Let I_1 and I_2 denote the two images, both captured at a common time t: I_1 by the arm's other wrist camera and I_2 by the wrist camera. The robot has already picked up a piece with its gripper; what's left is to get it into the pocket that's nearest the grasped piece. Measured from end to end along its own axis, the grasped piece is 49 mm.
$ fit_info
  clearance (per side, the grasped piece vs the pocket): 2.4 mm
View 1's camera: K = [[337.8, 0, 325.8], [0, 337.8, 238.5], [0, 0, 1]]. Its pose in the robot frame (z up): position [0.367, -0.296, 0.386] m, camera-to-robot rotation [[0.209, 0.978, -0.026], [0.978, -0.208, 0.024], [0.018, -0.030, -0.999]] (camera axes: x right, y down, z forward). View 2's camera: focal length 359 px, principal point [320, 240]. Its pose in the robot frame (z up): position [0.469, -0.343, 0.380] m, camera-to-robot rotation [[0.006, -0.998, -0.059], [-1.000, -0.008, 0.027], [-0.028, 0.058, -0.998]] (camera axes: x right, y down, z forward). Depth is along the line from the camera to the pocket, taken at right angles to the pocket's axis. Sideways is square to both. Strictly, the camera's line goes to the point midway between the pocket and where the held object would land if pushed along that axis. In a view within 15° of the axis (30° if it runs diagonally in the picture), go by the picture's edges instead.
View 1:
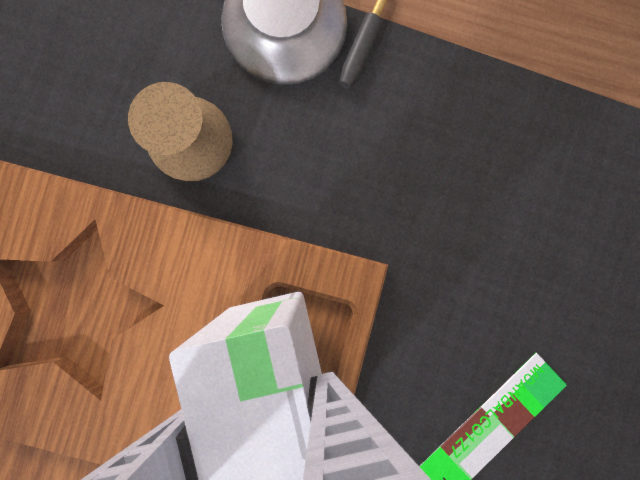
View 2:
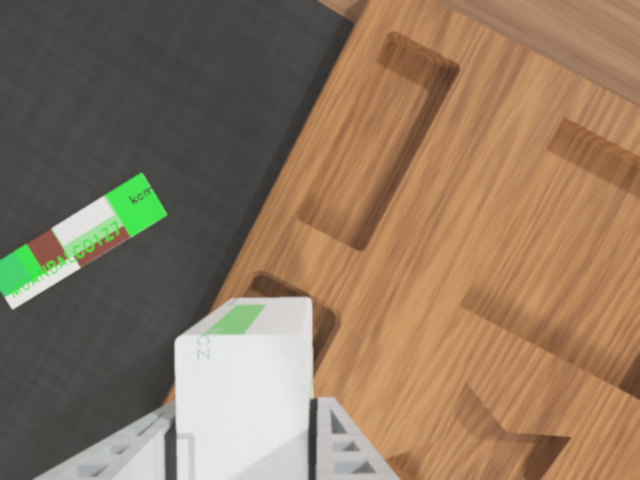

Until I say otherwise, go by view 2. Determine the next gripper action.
Swing the piece's tail end 3 deg away from the viewer, pivoting on its leading end. Roll it 28 deg clockwise, as seen from its tail end. Shift the piece 0.005 m to the left. Then slide it straight in.
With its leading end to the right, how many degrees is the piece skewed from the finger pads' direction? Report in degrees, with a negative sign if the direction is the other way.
0
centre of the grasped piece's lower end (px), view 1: [280, 369]
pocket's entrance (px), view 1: [293, 370]
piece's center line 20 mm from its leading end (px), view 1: [272, 393]
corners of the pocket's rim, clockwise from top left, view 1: [270, 284], [355, 307], [315, 457], [229, 435]
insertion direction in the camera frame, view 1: [-0.02, 0.03, 1.00]
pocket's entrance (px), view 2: [260, 365]
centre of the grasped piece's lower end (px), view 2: [270, 374]
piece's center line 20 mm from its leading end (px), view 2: [262, 399]
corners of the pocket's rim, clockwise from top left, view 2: [255, 271], [340, 316], [265, 456], [183, 413]
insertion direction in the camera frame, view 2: [0.03, -0.06, 1.00]
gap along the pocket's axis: 0.003 m
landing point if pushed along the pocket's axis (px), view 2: [272, 371]
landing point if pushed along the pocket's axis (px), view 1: [281, 367]
